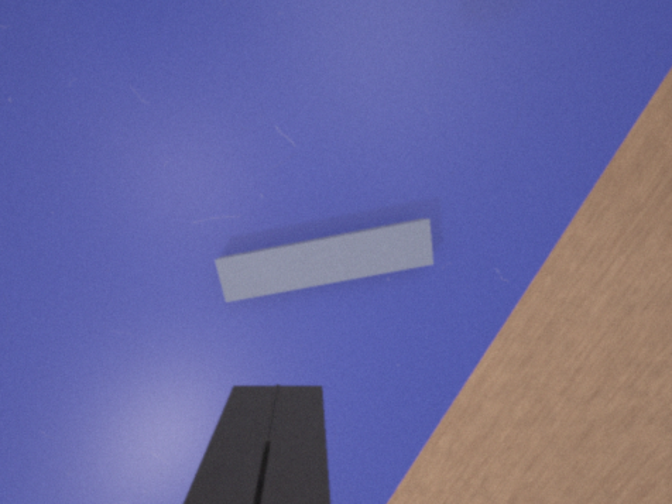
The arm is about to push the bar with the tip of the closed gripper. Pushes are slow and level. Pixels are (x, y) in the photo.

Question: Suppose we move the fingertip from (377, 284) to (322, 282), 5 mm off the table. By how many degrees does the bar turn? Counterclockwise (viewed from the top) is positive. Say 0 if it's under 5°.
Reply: 0
